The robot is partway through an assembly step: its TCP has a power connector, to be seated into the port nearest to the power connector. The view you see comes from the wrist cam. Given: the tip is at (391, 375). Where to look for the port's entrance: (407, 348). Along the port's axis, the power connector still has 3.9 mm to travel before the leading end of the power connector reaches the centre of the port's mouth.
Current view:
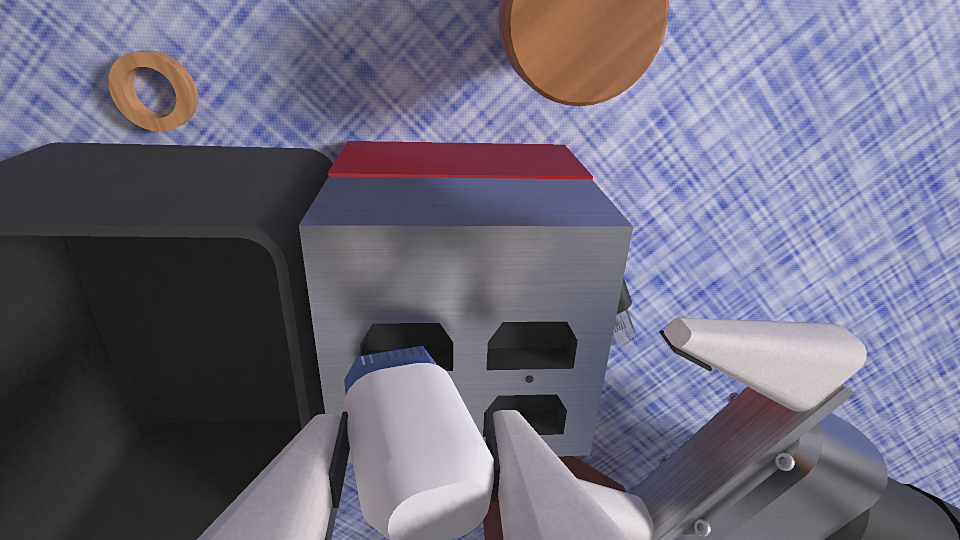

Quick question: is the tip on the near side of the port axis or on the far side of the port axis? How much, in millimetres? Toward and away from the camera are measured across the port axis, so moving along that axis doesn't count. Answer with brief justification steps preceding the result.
Tip at (391, 375), port at (407, 348)
Gap along the axis ≈ 3.9 mm
Pushed straight in, it lands at (392, 365)
Its miss has a component of 18.1 px to the far side
Scale that way ≈ 3.47 px/mm
Offset = 18.1 / 3.47 = 5.2 mm
Answer: 5.2 mm to the far side

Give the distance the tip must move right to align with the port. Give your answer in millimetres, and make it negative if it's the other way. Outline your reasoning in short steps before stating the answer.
Tip at (391, 375), port at (407, 348)
Gap along the axis ≈ 3.9 mm
Pushed straight in, it lands at (392, 365)
Its miss has a component of 12.6 px left
Scale that way ≈ 4.33 px/mm
Offset = 12.6 / 4.33 = 2.9 mm
Answer: 2.9

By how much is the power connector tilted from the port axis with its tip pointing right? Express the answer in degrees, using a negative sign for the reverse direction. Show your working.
Tip at (391, 375)
30 mm back along its center line: (423, 468)
If it were straight, that would be at (378, 485)
The difference has a component of 43.5 px right
At about 5.68 px/mm, that's 43.5 / 5.68 = 7.7 mm
Its rear end leans asin(7.7 / 30) = 15° that way, so its tip points left
Answer: -15

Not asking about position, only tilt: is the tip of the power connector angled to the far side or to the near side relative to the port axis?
Far side
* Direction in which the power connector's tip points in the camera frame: [-0.34, -0.38, 0.86]
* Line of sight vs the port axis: 36 degrees
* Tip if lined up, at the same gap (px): (406, 358)
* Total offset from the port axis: 6.0 mm
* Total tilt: 16 degrees
